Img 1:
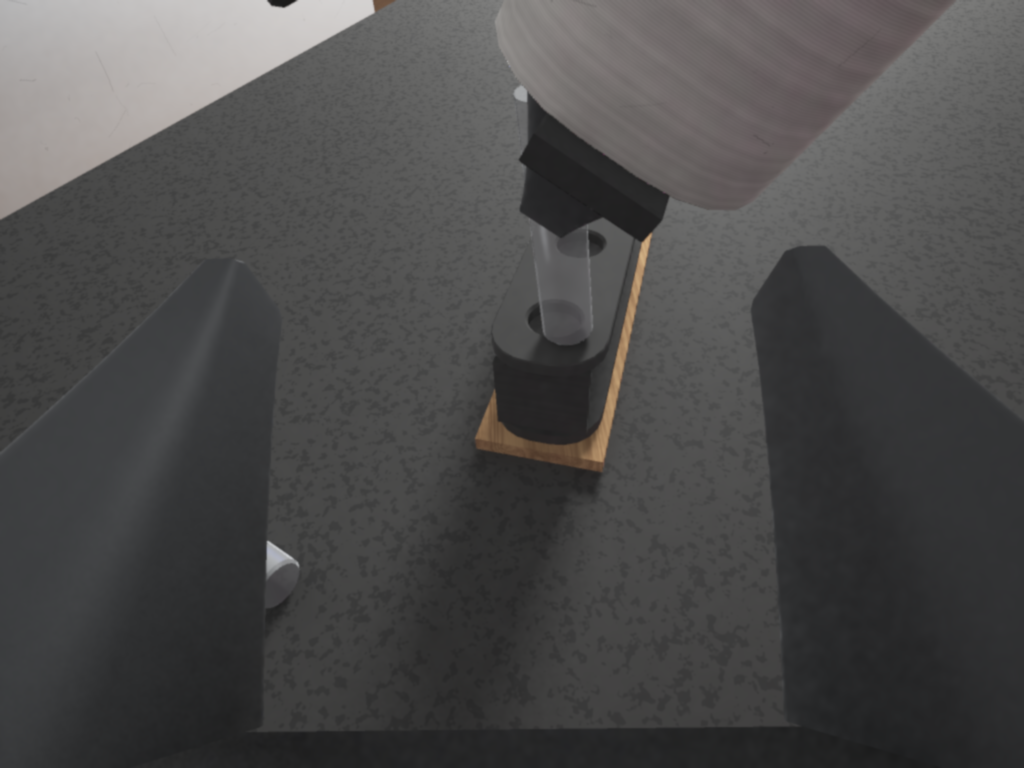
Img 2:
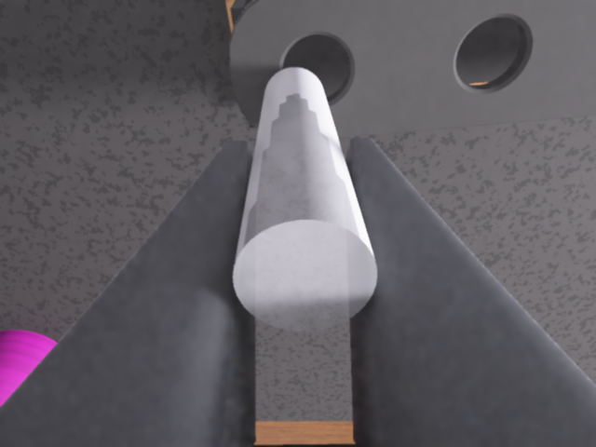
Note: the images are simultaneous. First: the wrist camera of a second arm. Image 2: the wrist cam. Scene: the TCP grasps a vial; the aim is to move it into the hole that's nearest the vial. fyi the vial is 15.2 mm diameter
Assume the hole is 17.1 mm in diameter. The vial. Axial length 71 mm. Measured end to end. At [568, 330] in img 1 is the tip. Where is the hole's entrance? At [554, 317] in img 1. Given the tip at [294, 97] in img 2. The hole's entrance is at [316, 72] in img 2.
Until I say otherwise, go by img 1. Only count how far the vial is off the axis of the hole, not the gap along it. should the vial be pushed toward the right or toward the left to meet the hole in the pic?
toward the left
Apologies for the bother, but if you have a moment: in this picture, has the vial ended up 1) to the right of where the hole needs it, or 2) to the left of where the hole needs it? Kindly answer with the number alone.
1
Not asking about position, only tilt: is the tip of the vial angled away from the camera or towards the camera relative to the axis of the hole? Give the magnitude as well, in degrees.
1 degree towards
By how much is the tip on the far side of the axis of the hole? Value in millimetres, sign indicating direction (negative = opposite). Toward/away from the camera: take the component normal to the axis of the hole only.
-7.1
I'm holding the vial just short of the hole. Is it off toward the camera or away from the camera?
It's off toward the camera.
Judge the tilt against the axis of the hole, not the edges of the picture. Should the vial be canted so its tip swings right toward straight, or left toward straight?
Left
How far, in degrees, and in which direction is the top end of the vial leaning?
5° to the left
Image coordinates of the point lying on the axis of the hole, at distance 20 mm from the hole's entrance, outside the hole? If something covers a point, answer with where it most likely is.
[555, 264]
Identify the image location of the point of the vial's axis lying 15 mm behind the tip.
[564, 290]
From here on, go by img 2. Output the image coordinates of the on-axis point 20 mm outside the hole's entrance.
[323, 102]
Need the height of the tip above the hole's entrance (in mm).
0.8
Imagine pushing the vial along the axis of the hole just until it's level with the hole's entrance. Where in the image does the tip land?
[294, 96]
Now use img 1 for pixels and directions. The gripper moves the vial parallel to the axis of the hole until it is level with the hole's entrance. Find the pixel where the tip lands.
[567, 332]
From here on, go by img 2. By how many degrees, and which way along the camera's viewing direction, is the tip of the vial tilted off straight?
5° away from the camera
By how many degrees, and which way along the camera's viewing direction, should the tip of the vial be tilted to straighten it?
5° toward the camera
